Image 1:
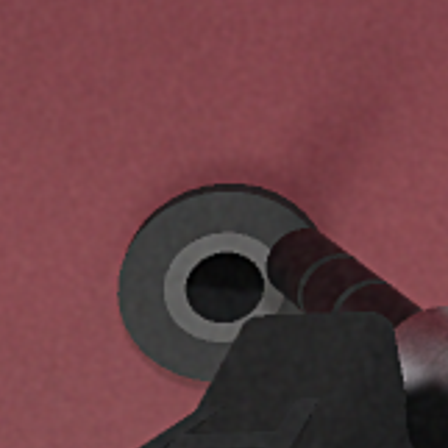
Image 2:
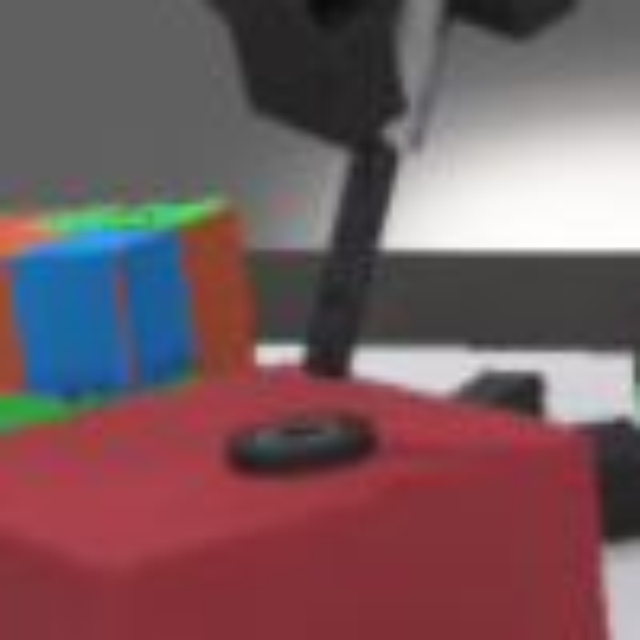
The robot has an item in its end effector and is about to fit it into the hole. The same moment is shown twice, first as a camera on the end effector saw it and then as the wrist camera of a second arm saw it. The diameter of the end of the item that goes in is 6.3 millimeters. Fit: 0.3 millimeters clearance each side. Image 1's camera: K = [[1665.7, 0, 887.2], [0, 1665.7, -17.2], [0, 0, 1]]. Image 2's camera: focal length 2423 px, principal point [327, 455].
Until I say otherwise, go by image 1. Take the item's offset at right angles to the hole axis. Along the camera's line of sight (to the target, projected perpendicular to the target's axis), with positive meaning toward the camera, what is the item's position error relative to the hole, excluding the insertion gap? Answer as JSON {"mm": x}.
{"mm": 5.1}
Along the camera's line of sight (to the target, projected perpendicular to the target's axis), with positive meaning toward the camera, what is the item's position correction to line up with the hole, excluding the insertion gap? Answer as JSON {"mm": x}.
{"mm": -5.1}
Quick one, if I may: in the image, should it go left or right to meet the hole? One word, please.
left
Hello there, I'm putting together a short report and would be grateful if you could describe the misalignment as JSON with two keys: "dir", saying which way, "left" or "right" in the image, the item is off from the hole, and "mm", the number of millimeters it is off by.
{"dir": "right", "mm": 5.8}
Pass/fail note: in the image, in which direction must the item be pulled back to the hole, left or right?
Left
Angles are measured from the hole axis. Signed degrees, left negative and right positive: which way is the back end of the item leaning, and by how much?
+22°
